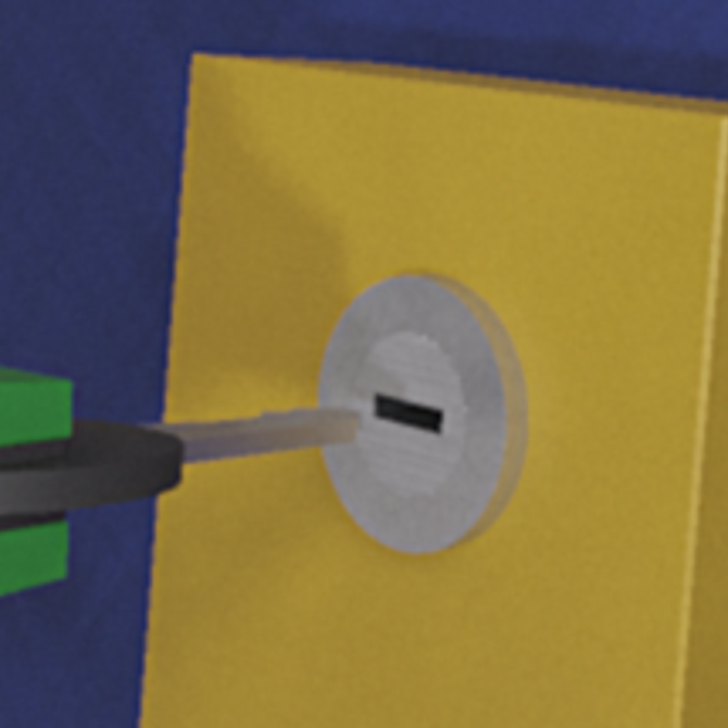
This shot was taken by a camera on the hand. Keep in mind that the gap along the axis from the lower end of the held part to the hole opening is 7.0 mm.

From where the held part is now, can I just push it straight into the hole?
Not yet. Twist the held part 3 degrees clockwise, as seen from its rear end. Then guide it straight in.
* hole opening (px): (408, 413)
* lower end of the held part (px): (349, 420)
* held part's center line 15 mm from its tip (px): (211, 437)
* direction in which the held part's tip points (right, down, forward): [0.61, 0.04, 0.79]
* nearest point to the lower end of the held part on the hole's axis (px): (349, 420)
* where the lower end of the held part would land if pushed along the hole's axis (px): (408, 413)
